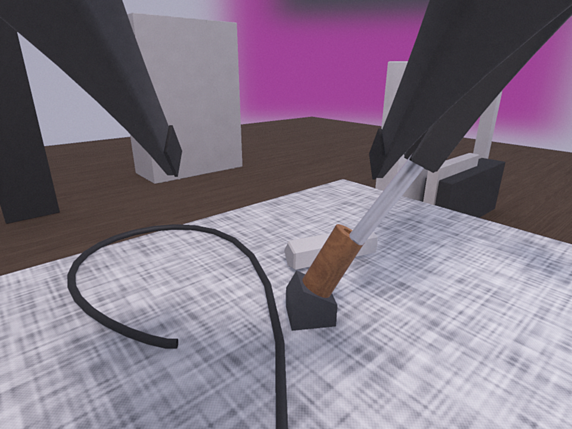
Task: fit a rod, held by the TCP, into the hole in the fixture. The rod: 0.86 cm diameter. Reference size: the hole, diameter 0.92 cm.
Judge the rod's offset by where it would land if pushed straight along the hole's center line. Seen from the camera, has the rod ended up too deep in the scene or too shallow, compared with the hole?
Too shallow

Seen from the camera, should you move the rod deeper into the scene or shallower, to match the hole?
Deeper

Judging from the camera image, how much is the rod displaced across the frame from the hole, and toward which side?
4.3 mm toward the right

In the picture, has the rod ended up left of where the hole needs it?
No

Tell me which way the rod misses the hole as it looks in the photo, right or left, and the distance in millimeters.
Right, 4.3 millimeters

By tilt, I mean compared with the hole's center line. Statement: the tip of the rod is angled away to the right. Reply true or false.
false

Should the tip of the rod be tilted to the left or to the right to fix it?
The tip should be tilted to the right.
